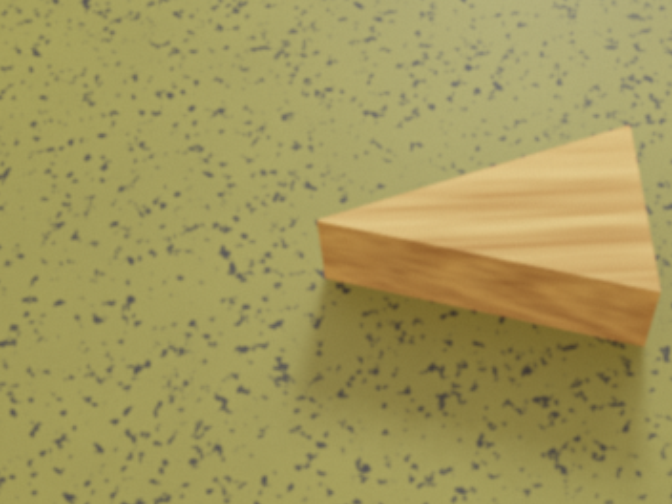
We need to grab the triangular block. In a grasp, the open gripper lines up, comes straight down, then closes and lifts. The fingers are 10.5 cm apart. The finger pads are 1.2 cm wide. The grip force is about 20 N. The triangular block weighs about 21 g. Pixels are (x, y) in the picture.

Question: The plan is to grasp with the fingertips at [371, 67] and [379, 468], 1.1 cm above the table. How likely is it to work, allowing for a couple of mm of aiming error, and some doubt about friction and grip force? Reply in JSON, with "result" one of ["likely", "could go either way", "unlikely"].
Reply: {"result": "likely"}
